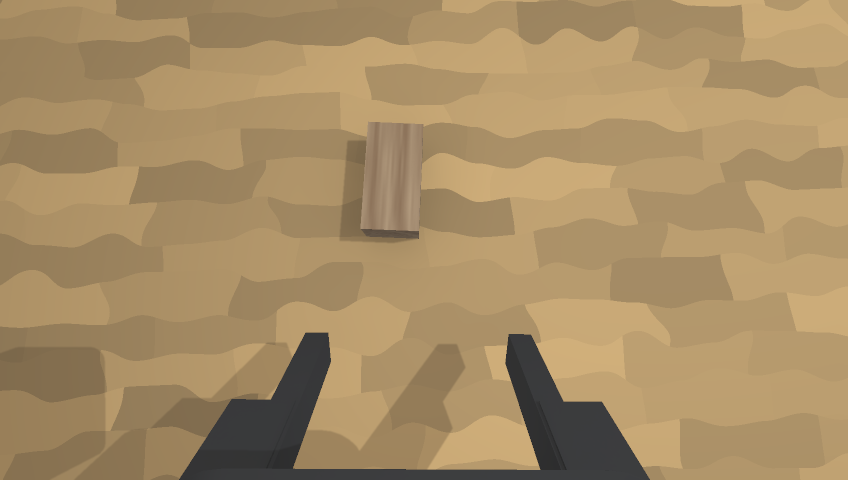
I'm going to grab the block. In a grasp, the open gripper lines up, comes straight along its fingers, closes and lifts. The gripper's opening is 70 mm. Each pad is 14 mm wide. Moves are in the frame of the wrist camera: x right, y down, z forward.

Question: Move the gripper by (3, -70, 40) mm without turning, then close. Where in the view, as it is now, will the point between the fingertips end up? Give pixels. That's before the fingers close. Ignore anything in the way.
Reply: (425, 186)

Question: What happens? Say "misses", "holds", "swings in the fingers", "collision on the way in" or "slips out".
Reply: holds

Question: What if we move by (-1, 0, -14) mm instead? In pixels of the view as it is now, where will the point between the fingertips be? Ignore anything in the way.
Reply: (414, 358)

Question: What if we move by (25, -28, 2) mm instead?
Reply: (480, 274)

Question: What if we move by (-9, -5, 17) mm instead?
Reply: (399, 323)

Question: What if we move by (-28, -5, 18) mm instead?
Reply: (357, 323)
